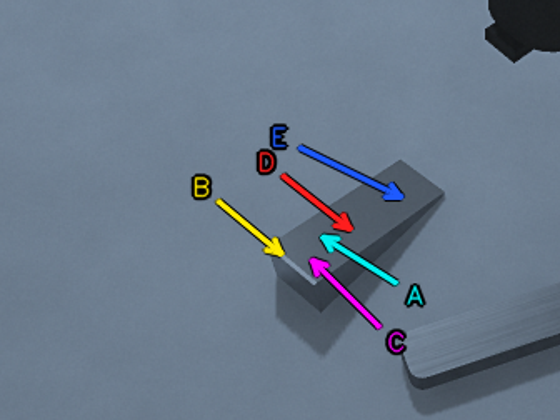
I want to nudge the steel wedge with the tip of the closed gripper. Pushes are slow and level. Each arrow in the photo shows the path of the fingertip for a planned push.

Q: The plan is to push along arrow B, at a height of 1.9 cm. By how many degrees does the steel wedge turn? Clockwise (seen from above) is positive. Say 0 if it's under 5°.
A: -8
